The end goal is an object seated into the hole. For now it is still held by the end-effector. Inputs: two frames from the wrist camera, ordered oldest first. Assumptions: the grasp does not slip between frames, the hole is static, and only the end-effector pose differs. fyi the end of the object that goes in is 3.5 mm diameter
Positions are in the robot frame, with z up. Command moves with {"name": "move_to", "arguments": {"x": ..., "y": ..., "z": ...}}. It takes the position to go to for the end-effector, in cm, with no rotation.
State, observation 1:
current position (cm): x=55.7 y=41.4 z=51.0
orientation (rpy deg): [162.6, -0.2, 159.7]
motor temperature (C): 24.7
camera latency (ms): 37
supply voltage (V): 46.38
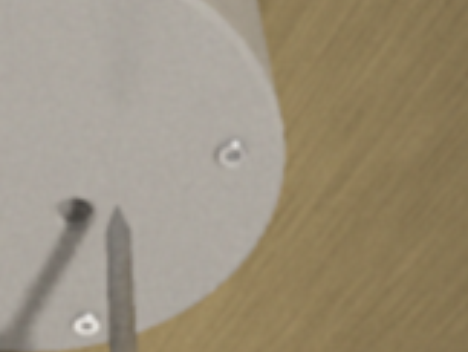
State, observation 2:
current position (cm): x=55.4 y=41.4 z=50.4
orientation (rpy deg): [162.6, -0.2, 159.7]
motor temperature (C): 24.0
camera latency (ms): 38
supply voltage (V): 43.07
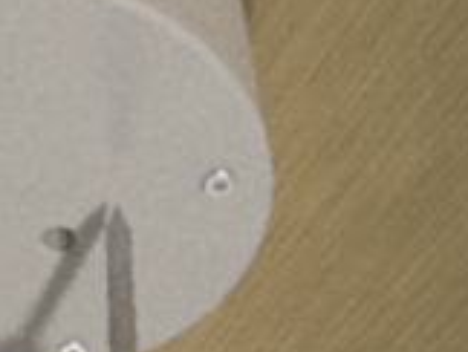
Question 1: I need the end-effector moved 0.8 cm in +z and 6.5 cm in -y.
{"name": "move_to", "arguments": {"x": 55.4, "y": 34.9, "z": 51.2}}
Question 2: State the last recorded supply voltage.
43.07 V
